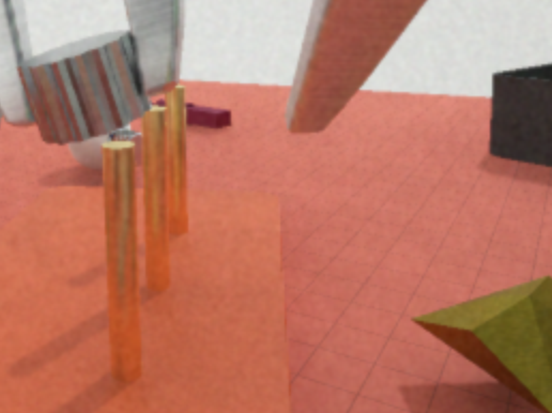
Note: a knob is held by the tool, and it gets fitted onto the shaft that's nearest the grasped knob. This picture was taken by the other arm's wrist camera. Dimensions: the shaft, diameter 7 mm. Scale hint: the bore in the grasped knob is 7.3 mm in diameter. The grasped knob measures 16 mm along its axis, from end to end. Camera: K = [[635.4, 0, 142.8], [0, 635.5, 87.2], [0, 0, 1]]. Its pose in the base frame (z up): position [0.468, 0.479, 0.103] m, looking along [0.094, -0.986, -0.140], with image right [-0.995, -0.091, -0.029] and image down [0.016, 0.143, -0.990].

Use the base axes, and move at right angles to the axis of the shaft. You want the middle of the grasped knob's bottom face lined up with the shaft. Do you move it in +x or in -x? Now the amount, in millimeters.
-x, 4 mm
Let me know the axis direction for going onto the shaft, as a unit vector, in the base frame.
[0.00, 0.00, -1.00]
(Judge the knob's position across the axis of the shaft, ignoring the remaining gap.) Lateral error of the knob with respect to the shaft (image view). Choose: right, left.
Left
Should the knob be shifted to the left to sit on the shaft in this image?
No
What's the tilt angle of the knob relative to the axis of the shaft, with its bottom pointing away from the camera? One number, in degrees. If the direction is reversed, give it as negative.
3.7
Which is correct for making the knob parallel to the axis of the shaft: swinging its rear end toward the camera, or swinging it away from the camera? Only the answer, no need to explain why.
away
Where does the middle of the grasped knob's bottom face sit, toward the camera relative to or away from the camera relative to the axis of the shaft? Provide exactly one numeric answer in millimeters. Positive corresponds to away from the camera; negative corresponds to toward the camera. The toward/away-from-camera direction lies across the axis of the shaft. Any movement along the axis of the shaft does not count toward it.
1
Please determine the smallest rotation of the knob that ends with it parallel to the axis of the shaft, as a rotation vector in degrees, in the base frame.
[6, -15, 0]
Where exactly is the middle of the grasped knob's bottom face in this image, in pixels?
(97, 121)
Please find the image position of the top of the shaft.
(118, 144)
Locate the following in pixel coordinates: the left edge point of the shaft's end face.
(101, 145)
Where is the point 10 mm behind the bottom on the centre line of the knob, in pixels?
(82, 77)
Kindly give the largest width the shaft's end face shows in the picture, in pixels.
33 px
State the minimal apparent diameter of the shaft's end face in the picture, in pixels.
7 px
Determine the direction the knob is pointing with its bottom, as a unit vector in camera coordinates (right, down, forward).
[0.29, 0.93, 0.21]
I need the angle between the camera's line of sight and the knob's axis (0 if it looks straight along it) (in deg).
76.1 degrees
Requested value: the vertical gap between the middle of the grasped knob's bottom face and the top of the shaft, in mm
5 mm
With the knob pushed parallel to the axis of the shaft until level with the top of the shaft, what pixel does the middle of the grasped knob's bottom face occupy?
(98, 143)
